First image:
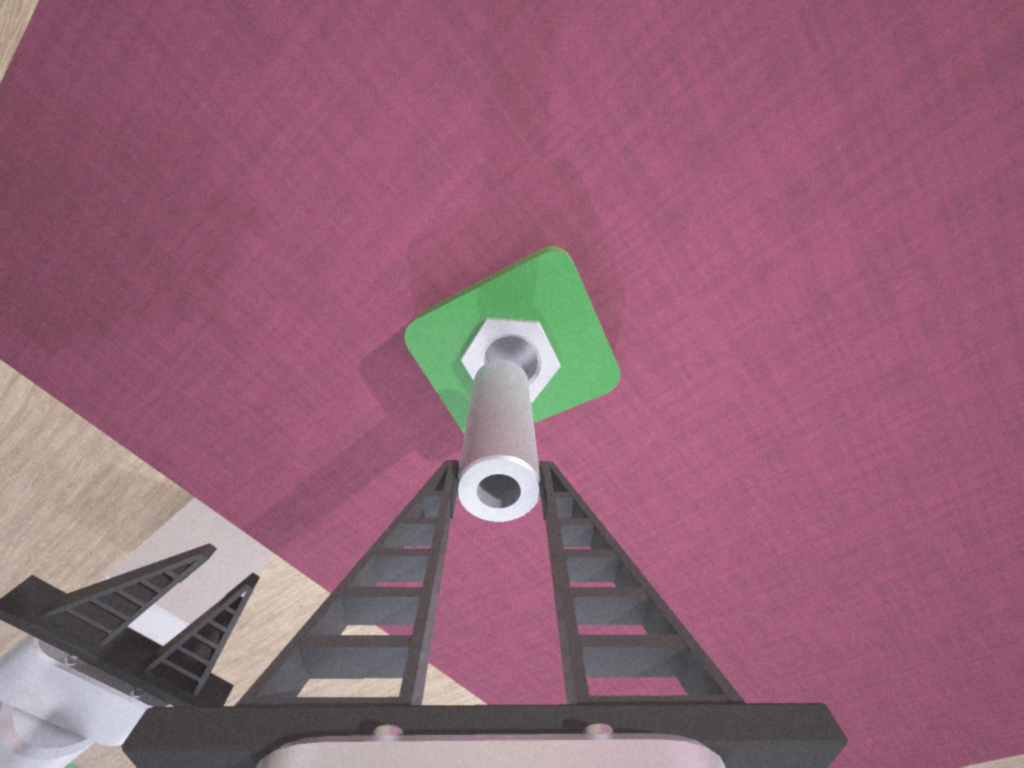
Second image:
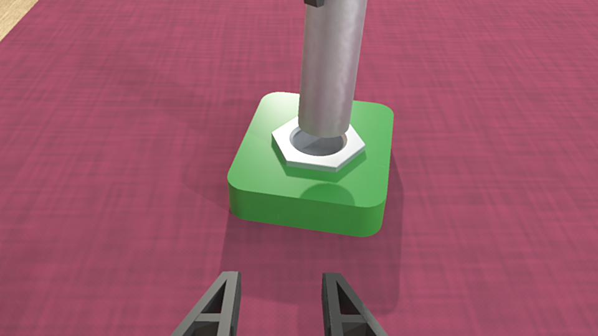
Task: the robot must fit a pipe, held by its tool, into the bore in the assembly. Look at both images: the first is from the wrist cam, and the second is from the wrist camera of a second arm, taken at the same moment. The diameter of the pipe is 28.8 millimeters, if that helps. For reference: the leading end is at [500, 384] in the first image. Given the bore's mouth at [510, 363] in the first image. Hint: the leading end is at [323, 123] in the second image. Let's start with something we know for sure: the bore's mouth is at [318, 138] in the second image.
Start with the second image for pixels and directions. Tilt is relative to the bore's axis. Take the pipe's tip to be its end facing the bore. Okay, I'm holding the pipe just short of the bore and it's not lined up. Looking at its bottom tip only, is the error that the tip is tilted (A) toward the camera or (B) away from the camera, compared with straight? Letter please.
A
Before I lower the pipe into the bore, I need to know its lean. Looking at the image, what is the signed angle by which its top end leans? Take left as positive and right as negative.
-2.3°
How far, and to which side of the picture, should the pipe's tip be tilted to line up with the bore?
2.3° to the right
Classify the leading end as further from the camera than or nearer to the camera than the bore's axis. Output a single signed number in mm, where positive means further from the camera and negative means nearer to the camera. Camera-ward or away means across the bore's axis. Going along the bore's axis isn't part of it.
-7
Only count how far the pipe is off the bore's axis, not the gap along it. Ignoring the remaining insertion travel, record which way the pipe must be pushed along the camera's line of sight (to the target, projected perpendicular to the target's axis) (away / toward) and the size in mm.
Away, 7 mm
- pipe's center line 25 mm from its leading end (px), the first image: [500, 408]
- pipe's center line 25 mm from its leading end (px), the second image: [327, 82]
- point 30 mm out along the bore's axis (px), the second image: [320, 93]
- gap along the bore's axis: 15 mm
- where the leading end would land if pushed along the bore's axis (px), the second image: [322, 145]
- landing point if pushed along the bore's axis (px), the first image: [502, 372]
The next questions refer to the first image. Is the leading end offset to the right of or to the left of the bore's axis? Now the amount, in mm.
3 mm left
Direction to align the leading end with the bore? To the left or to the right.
right
